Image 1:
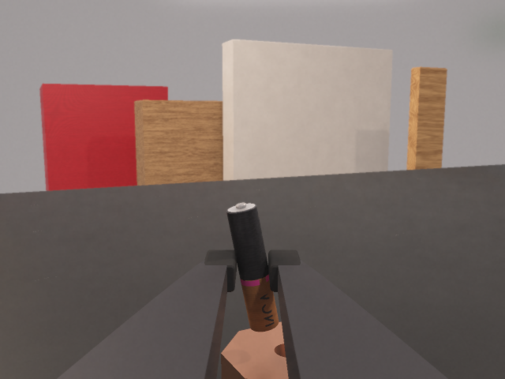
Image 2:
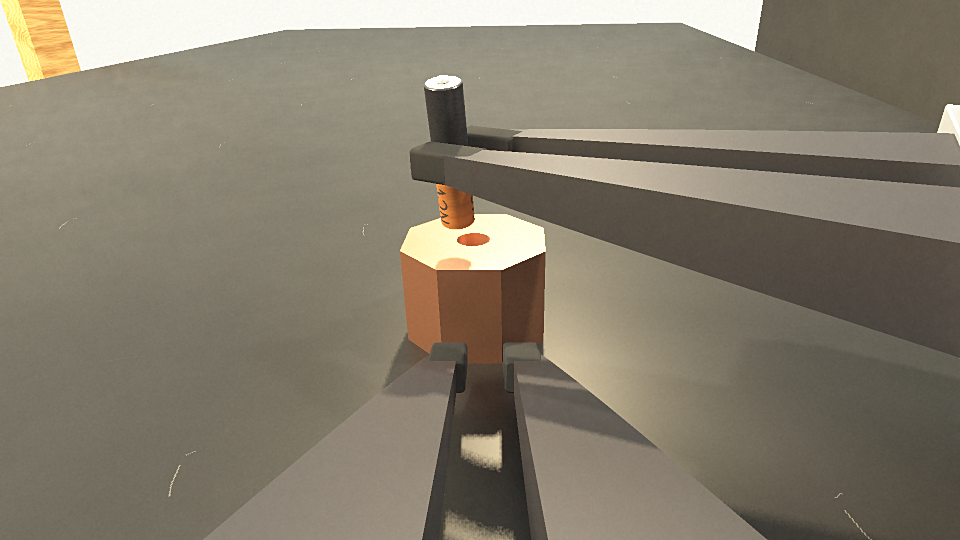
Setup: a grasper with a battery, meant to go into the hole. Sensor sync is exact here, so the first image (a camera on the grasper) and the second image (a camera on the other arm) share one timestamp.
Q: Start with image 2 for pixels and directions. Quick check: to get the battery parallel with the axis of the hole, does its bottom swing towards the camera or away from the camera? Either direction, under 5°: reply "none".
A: Towards
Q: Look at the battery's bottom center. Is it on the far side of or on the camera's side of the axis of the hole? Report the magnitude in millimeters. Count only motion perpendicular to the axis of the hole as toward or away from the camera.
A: 7.8 mm to the camera's side
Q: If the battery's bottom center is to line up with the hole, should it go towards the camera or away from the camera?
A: Away
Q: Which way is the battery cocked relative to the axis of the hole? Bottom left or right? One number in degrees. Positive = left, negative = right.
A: -3
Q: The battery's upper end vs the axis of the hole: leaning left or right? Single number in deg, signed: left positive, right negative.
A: 3
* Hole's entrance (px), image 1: (289, 350)
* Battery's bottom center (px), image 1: (264, 325)
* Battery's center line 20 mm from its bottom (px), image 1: (254, 273)
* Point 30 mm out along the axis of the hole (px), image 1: (290, 270)
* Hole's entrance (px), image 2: (473, 239)
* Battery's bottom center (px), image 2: (458, 221)
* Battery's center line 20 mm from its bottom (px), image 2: (451, 163)
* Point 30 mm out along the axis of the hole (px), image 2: (470, 150)
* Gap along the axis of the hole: 9.7 mm
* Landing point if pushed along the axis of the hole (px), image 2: (459, 249)
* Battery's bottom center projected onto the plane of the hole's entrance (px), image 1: (264, 350)
